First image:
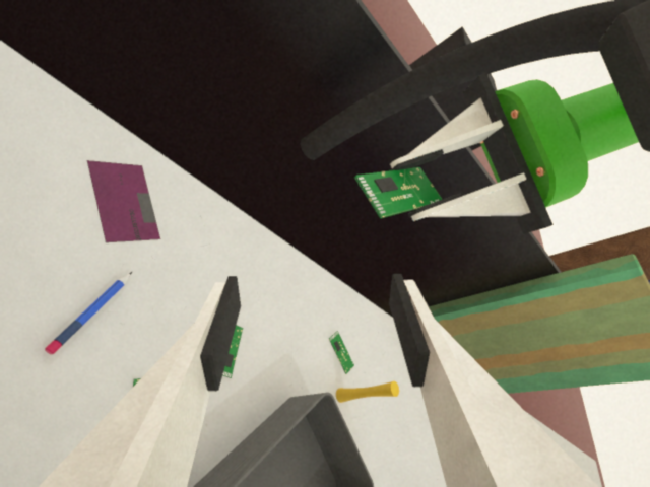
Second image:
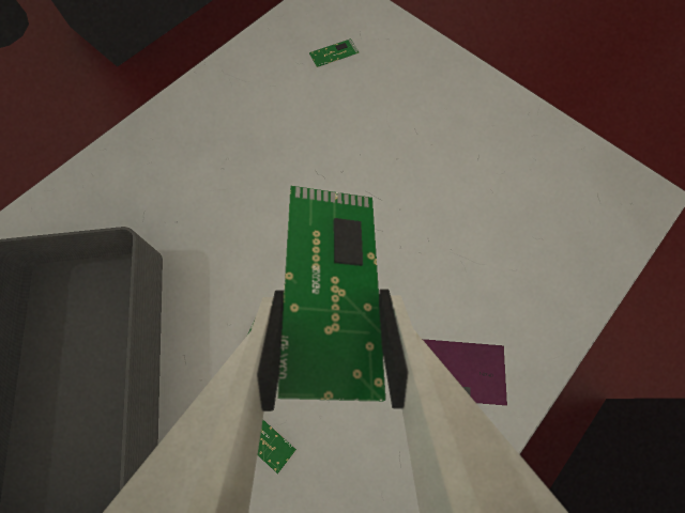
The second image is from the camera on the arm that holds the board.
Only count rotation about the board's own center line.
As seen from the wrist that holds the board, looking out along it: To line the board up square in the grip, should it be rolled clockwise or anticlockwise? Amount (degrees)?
13° anticlockwise
